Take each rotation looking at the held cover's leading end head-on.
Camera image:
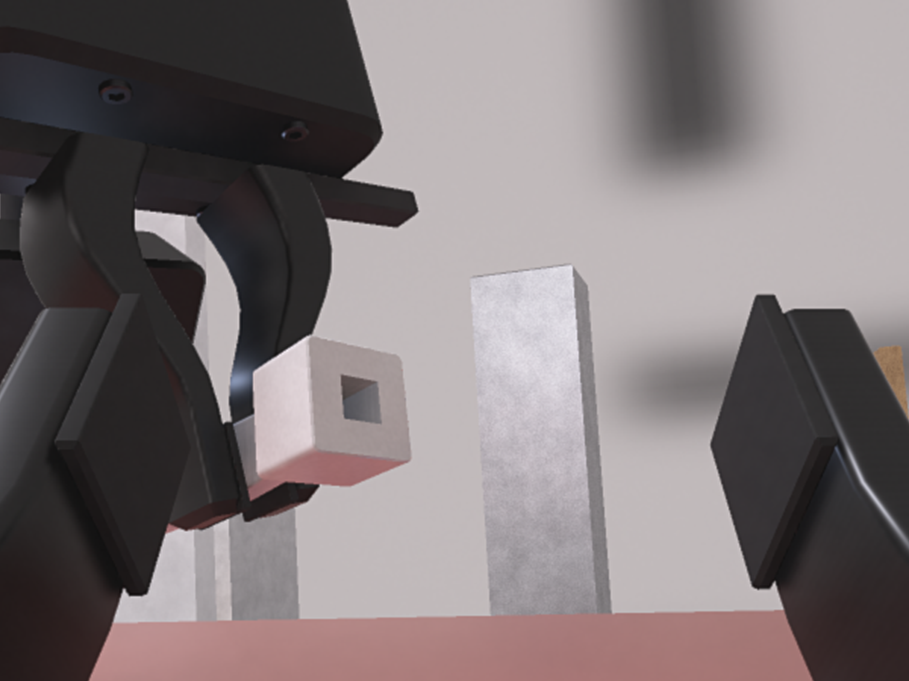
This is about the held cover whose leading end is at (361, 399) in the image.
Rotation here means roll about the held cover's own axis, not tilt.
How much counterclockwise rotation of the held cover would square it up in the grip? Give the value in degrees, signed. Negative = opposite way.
+11.4
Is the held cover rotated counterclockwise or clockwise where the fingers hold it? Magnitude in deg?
Clockwise, 11.4 degrees
